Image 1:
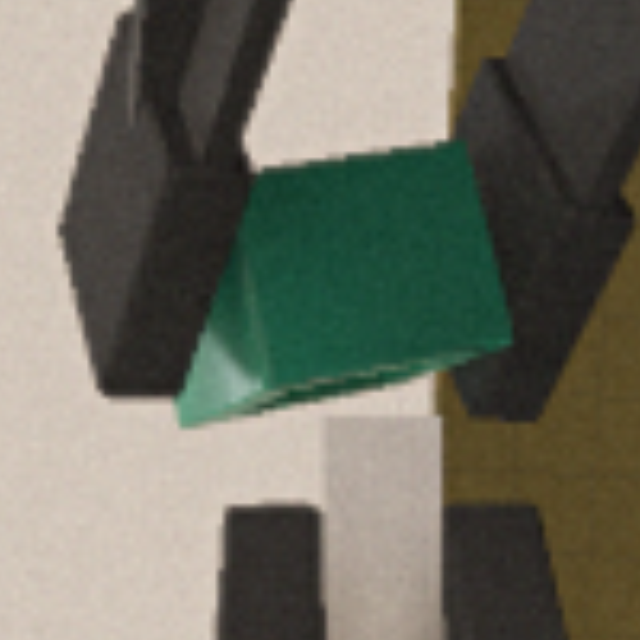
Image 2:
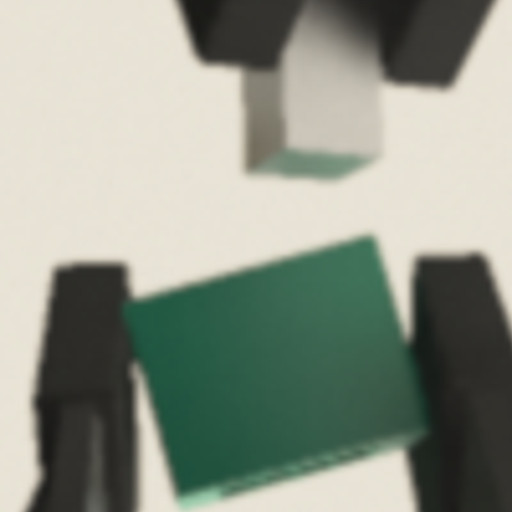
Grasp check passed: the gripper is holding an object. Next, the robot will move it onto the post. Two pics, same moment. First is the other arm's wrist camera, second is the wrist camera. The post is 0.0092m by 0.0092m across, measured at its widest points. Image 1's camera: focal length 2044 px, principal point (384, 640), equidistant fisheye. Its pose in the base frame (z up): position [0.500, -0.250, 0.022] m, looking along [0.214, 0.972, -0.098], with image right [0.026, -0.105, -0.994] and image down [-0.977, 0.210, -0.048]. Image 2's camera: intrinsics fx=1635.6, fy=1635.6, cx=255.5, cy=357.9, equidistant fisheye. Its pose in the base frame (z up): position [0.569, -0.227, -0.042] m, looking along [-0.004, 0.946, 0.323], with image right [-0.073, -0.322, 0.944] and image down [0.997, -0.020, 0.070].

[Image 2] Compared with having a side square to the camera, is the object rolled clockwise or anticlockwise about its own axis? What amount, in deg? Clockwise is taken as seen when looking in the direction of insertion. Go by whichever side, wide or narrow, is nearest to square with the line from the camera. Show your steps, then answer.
Across its leading end, its midline runs from (127, 322) to (366, 257)
Square to the camera, that would run from (128, 324) to (366, 255)
So it's rolled about 4° clockwise
Answer: clockwise, 4 degrees
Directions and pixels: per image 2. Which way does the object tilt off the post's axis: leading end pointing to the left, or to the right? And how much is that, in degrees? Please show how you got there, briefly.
Leading end at (247, 289)
10 mm back along its center line: (275, 387)
If it were straight, that would be at (250, 390)
The difference has a component of 24.9 px to the right
At about 10.27 px/mm, that's 24.9 / 10.27 = 2.4 mm
Its back end leans asin(2.4 / 10) = 14° that way, so its leading end points to the left
Answer: left, 14 degrees
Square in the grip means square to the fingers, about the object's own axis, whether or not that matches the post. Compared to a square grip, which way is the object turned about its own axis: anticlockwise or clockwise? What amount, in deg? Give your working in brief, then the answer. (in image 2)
Across its leading end, its midline runs from (127, 322) to (366, 257)
Square in the fingers, that would run from (127, 322) to (366, 257)
So it's rolled about 0°
Answer: 0 degrees
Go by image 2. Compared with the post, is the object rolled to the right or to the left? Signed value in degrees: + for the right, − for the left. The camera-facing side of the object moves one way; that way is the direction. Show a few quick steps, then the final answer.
Across its leading end, its midline runs from (127, 322) to (366, 257)
Matched to the post, that would run from (133, 312) to (353, 268)
So it's rolled about 22° to the left
Answer: -22
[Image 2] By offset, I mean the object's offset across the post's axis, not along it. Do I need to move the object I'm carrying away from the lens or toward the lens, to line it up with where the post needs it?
I need to move it toward the lens.
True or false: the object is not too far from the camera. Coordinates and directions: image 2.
False
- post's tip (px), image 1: (379, 425)
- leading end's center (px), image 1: (342, 387)
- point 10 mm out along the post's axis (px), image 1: (378, 303)
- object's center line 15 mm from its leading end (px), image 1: (304, 228)
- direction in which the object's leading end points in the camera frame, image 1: [0.23, 0.97, 0.05]
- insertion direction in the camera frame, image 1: [0.01, 1.00, -0.05]
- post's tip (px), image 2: (313, 166)
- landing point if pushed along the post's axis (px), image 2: (245, 221)
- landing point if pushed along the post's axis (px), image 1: (343, 462)
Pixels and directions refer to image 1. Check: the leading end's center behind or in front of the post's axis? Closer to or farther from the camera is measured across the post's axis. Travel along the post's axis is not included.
behind
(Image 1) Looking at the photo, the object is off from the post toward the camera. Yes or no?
No
